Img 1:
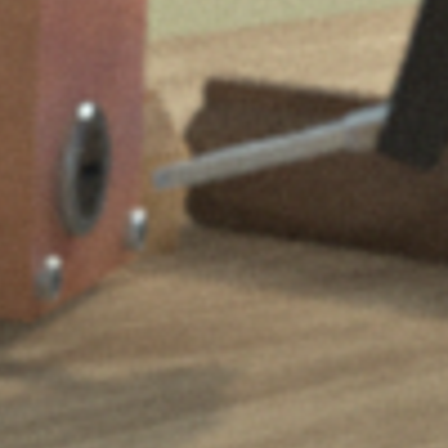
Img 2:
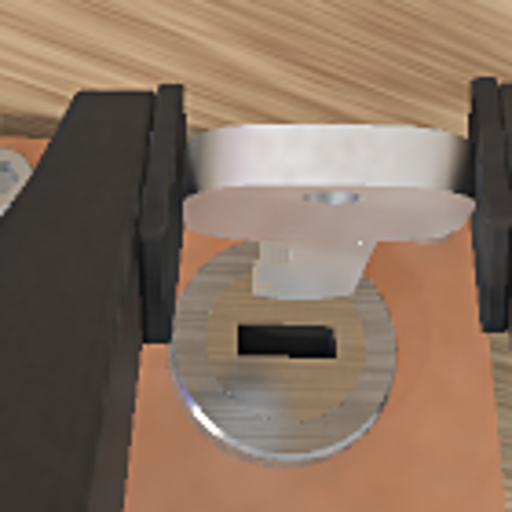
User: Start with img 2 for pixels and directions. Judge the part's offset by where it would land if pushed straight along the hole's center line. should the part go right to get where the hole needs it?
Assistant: yes
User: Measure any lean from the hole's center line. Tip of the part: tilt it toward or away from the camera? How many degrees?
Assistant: Toward, 20°
